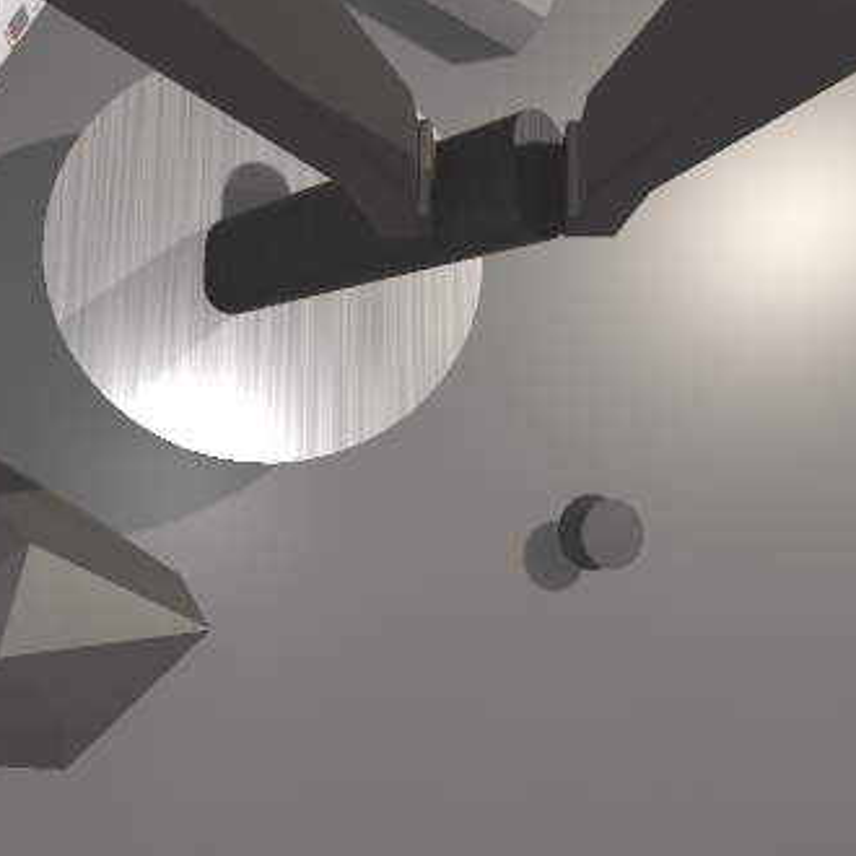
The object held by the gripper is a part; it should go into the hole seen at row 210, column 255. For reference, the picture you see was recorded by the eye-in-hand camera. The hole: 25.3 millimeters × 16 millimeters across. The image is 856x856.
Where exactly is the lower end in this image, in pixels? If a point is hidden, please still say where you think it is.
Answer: [231, 265]

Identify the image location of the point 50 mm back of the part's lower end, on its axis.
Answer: [368, 225]

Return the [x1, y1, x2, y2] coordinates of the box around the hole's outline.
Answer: [221, 163, 288, 258]

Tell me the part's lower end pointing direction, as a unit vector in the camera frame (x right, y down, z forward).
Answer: [-0.75, 0.17, 0.63]

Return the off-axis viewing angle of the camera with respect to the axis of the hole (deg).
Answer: 17 degrees

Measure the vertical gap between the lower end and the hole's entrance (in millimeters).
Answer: 5.3 mm

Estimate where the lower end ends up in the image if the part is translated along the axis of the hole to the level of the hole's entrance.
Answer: [230, 270]

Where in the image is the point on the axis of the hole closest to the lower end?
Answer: [256, 204]

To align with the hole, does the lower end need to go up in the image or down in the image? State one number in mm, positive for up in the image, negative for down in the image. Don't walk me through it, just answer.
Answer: 16.0

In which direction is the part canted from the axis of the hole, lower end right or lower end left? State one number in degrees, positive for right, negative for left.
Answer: -30

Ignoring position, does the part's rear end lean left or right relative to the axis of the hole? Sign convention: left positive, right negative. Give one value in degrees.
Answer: -30

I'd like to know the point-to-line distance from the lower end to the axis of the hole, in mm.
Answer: 16.7 mm
